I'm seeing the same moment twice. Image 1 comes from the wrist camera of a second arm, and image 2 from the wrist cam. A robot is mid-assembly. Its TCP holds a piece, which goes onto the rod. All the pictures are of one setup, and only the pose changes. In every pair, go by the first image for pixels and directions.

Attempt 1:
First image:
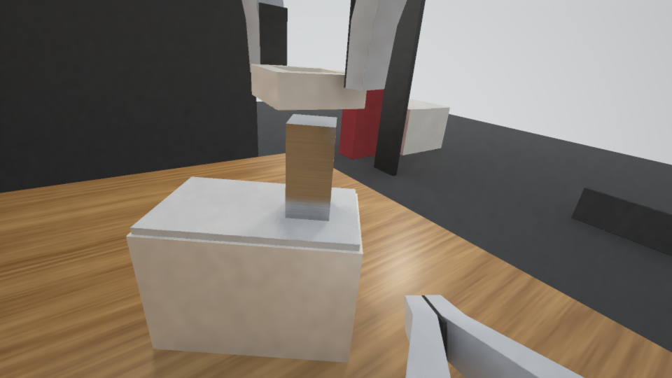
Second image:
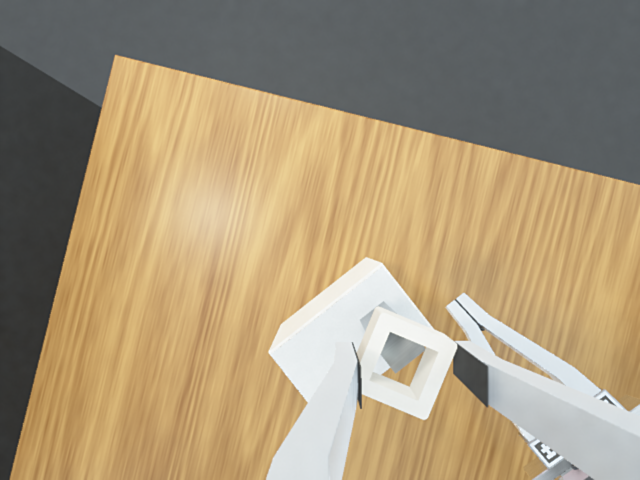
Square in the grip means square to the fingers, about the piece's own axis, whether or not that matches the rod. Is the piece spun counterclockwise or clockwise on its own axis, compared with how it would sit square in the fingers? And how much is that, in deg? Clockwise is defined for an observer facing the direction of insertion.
23.2 degrees clockwise
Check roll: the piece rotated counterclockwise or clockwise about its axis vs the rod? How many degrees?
29.0 degrees counterclockwise
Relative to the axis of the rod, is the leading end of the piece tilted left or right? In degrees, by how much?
0.0 degrees
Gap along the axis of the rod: 8.5 mm

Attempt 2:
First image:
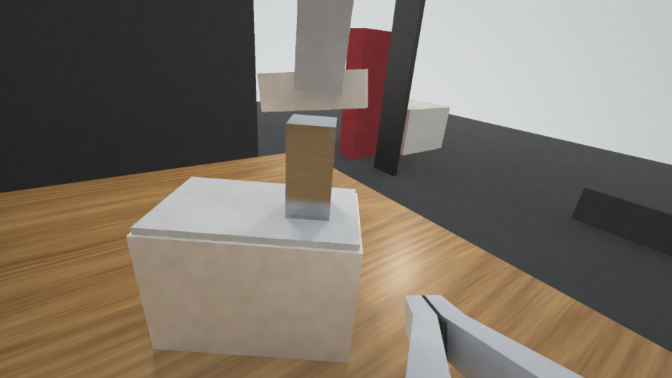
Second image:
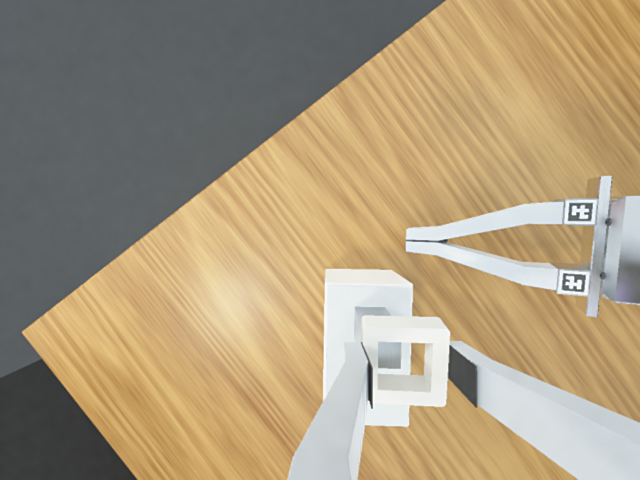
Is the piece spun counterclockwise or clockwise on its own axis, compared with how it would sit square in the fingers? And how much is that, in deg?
0.4 degrees counterclockwise
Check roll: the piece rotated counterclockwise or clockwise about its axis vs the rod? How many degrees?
1.3 degrees counterclockwise
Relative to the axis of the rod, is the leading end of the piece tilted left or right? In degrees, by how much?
6.1 degrees right
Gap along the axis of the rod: 8.5 mm
